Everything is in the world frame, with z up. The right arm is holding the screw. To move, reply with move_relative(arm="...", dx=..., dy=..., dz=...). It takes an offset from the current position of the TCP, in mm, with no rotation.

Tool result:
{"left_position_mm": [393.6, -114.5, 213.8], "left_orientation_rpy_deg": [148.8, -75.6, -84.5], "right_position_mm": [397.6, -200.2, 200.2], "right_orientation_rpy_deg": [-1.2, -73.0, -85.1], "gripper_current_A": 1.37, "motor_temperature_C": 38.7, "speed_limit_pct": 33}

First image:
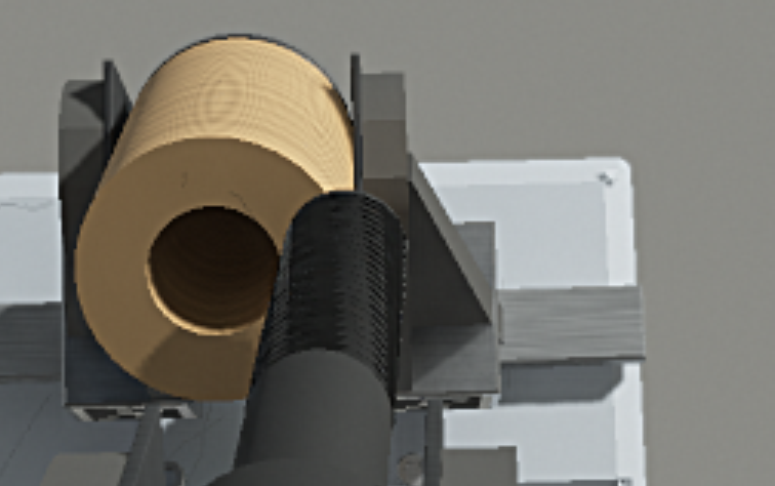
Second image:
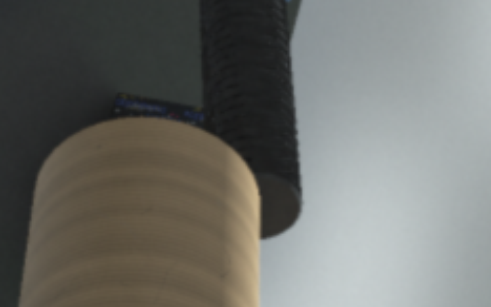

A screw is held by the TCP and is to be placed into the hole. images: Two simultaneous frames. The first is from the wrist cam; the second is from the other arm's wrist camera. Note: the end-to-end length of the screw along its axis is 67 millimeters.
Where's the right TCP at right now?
[397.6, -200.2, 200.2]
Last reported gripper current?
1.37 A
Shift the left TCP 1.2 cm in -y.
move_relative(arm="left", dx=0.0, dy=-12.0, dz=0.0)
